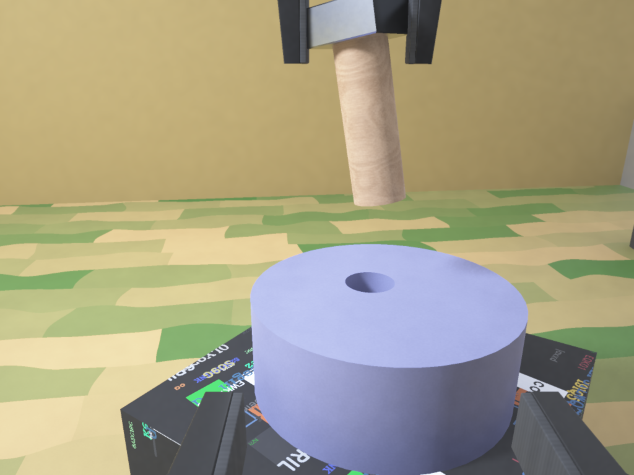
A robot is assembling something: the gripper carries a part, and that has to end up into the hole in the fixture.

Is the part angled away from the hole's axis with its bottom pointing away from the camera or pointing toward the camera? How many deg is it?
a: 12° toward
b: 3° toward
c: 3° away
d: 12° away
b
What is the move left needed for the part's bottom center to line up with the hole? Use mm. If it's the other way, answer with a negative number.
2.8
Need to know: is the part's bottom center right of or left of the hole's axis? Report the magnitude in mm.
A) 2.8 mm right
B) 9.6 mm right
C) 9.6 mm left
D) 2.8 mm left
A
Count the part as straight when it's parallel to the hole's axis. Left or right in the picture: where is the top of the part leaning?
Left
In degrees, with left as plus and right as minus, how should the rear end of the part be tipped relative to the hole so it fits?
-9°
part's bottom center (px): (379, 199)
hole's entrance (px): (369, 282)
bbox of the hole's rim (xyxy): [345, 272, 394, 292]
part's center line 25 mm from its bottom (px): (372, 140)
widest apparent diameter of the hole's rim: 50 px
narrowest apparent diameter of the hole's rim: 21 px
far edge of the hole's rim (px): (370, 272)
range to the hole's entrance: 22.6 cm
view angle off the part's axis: 78°
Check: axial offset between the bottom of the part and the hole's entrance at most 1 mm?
no
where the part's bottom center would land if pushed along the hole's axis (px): (376, 283)
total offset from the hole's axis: 3.0 mm
